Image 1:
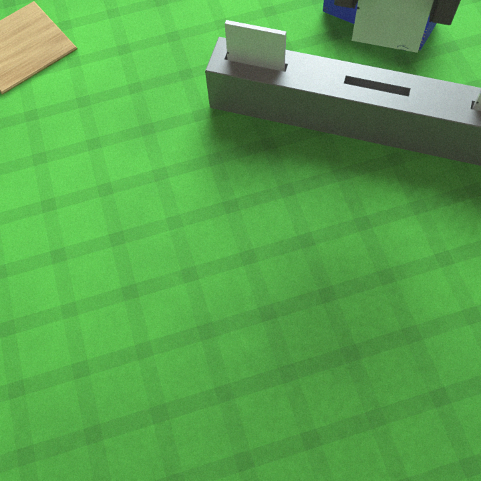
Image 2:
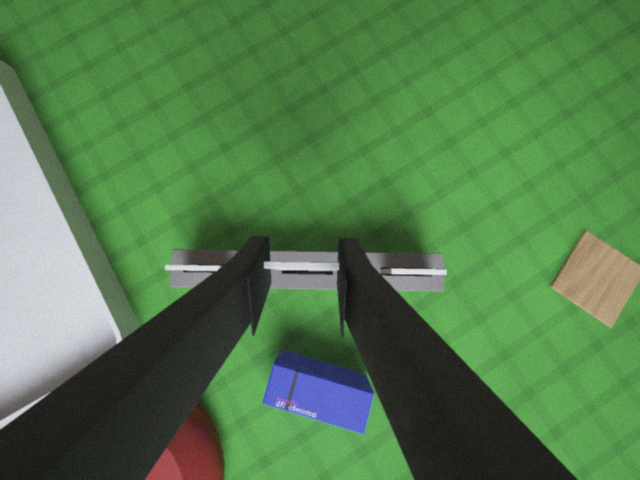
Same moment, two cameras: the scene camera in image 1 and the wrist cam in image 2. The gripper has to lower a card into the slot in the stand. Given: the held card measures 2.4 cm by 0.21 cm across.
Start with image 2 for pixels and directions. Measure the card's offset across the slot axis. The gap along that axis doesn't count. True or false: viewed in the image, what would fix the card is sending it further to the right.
False
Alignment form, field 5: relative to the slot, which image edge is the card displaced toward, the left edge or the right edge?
Right edge
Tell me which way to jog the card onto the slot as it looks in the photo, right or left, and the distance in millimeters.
Left, 0.9 millimeters
